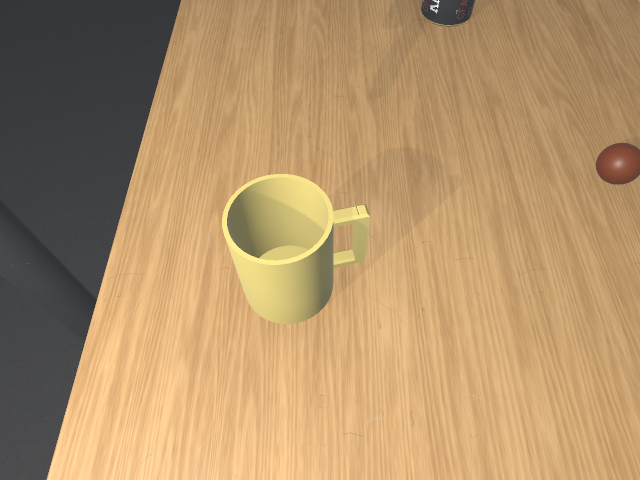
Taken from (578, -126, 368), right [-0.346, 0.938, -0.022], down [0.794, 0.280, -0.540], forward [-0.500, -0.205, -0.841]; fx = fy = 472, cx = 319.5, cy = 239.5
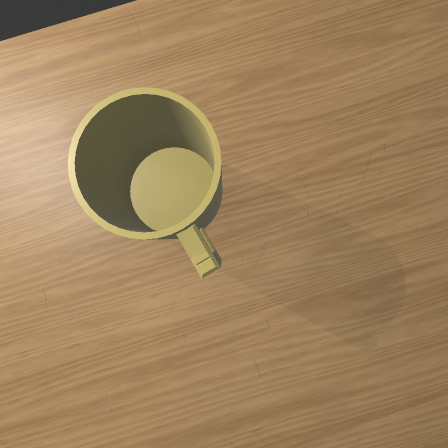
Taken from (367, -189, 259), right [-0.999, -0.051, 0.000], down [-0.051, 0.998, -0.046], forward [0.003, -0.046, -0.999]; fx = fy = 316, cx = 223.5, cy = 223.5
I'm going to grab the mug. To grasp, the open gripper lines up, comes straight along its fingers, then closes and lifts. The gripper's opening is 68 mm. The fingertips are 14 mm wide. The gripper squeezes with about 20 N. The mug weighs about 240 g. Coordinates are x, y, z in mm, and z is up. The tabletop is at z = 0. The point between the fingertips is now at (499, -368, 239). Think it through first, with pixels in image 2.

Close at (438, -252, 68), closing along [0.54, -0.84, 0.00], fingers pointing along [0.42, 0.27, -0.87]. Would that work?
Open fingertips: (87, 83) and (141, 178)
Their height above the table: 68 mm
Way in: clear.
The fingers overlap it by 40 mm from their tips.
Width at the pads: 6 mm
Once gripped, the pads press on it about 15° from head-on.
Weight: about 240 g
Center of mass: (169, 189)
The pads can hold that.
Answer: Yes.
